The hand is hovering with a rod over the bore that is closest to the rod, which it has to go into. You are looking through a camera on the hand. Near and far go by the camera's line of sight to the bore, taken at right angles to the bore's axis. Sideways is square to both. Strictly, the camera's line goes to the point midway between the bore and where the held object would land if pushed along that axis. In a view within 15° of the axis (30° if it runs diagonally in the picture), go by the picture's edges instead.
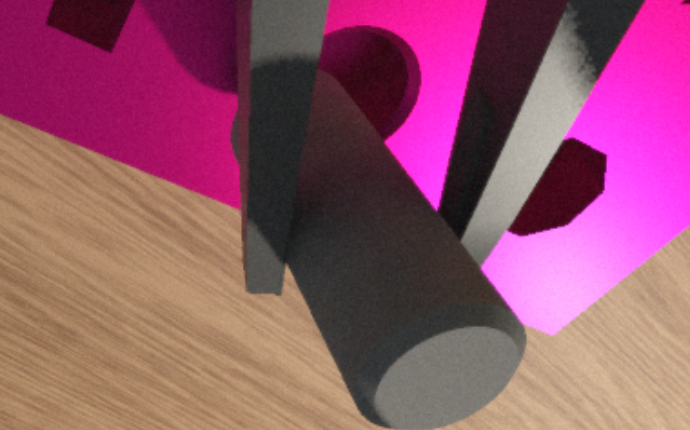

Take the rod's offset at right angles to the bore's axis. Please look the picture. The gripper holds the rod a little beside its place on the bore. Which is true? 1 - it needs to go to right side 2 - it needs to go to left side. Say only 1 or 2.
1
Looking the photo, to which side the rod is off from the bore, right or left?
Left
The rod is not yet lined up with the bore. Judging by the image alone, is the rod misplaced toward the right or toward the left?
Toward the left
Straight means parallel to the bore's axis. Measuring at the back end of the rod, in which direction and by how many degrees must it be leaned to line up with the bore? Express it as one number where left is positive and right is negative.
+10.3°
